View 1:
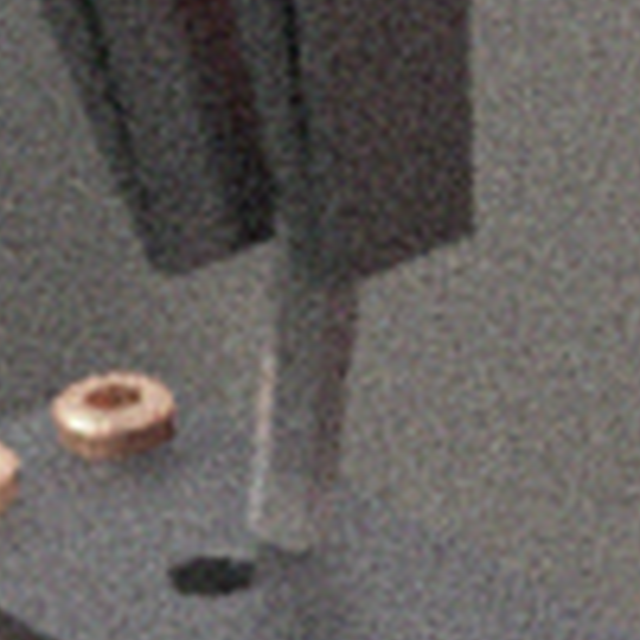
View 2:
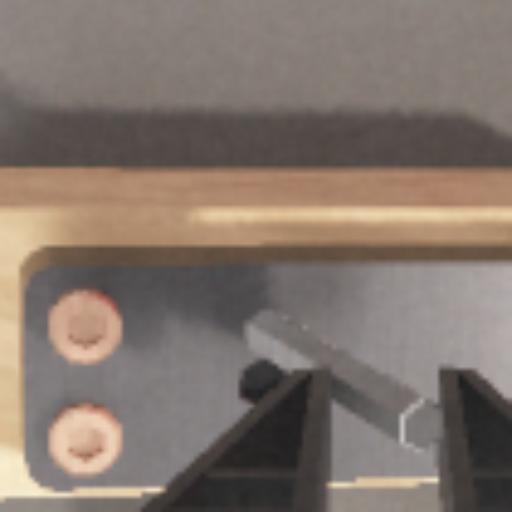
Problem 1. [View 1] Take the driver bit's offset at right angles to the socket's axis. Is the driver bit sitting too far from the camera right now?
Yes
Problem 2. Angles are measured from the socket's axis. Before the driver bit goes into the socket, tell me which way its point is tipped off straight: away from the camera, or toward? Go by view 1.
Away
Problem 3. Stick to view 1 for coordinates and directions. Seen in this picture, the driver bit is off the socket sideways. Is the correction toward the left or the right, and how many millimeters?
Toward the left, 4.2 mm
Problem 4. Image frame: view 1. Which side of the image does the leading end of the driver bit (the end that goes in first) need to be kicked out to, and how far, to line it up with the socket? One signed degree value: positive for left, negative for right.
-8.1°
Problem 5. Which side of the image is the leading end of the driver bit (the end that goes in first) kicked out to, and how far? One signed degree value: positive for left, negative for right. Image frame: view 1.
8.1°
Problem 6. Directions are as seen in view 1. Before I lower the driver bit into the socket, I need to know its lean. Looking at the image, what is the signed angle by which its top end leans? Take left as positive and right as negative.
-8.1°
